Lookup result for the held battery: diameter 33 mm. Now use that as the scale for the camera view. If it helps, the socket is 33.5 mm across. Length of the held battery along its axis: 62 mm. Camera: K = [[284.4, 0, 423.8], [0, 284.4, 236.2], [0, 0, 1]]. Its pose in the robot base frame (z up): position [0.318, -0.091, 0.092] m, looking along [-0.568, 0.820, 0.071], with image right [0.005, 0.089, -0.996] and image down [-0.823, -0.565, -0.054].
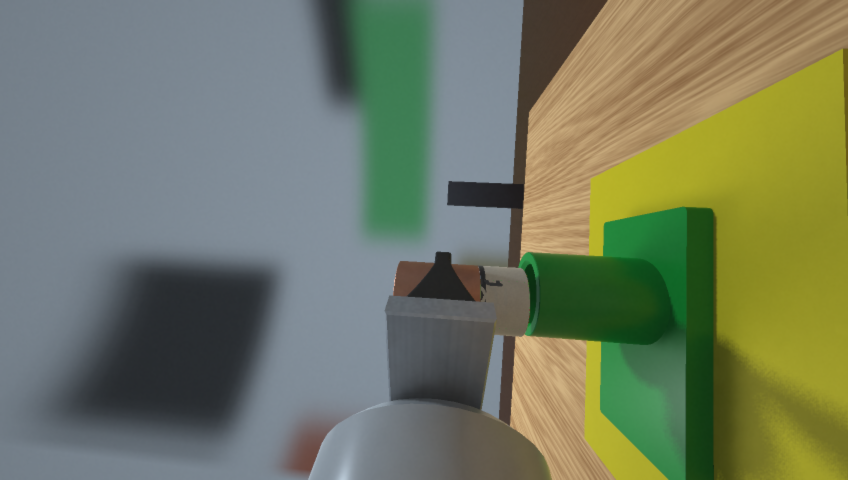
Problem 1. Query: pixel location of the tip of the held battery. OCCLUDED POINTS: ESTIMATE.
(520, 301)
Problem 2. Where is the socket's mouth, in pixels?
(525, 292)
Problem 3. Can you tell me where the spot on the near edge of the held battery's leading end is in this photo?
(530, 303)
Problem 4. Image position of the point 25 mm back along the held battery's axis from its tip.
(469, 298)
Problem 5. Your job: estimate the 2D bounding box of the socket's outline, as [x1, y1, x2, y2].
[518, 263, 535, 323]
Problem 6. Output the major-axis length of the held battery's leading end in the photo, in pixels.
68
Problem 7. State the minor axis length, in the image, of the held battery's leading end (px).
18
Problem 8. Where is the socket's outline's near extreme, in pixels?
(535, 293)
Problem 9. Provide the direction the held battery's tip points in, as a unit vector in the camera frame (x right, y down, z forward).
[1.00, 0.05, -0.07]
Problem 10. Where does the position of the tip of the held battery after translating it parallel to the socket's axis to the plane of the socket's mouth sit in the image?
(539, 303)
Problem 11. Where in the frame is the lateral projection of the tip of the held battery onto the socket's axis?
(509, 291)
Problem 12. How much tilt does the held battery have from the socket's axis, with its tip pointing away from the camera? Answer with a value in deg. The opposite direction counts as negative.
0
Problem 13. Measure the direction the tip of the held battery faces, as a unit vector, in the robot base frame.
[0.00, 0.00, -1.00]
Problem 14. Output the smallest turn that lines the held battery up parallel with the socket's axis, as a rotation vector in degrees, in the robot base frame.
[0, 0, 0]
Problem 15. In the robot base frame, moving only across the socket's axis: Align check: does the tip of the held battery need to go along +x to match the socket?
No
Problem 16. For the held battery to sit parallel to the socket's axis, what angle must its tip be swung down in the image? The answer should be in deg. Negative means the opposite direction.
0
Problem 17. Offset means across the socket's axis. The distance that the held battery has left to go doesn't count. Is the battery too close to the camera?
Yes.
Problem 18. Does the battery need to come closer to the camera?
No.
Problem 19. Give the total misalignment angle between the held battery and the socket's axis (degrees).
0
